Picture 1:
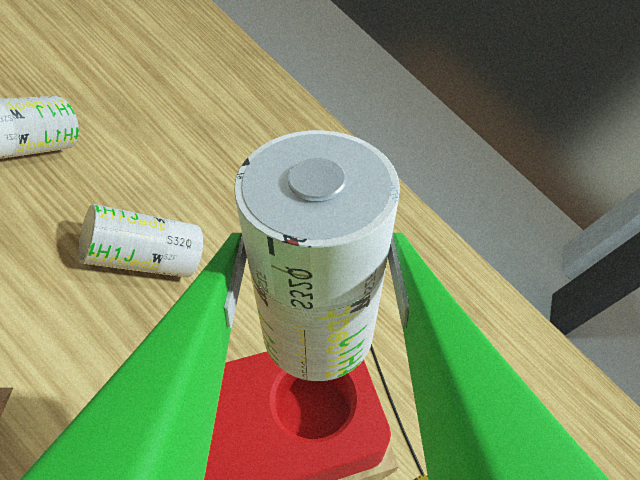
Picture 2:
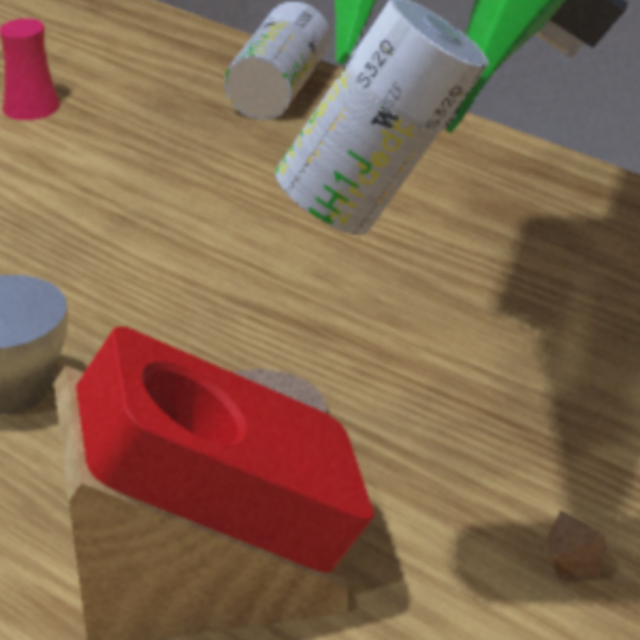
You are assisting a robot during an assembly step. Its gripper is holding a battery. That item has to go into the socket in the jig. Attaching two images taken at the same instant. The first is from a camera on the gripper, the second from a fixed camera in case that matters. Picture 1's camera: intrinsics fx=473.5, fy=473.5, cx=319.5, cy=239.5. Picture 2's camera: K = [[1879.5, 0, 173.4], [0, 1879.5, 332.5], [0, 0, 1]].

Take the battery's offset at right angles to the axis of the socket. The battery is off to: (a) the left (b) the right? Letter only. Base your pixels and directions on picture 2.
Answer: a

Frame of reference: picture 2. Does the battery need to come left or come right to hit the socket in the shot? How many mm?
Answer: Right, 3 mm

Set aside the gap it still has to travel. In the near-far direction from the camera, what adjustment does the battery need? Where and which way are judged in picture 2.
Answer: Move it nearer the camera.

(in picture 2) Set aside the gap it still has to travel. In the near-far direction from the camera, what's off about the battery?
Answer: It's too far from the camera.

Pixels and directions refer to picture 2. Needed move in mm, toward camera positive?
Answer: 7 mm
